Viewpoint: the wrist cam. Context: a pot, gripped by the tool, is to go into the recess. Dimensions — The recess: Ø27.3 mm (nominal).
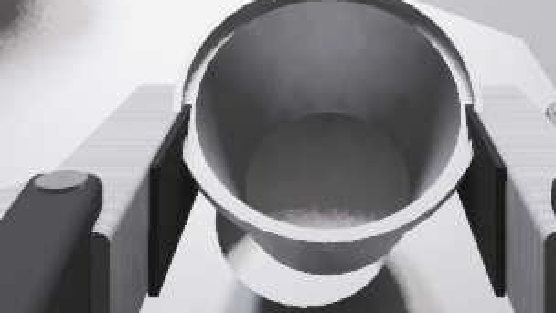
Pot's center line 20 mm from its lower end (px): [328, 104]
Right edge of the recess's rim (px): [395, 221]
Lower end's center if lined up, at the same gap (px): [308, 175]
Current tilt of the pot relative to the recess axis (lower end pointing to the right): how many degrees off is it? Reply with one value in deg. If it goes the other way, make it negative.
3
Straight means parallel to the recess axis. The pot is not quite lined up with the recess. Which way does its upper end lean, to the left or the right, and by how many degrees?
To the left, 3°
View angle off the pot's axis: 30 degrees
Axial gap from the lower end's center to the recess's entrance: 10.9 mm
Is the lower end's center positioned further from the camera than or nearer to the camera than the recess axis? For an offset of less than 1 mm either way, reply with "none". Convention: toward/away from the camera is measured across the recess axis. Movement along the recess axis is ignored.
Nearer
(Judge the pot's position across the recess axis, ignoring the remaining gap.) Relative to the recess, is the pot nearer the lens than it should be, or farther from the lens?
Nearer
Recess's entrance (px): [306, 214]
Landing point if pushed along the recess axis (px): [323, 226]
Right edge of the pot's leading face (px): [415, 192]
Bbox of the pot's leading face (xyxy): [238, 111, 415, 274]
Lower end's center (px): [327, 187]
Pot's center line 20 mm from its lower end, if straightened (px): [335, 104]
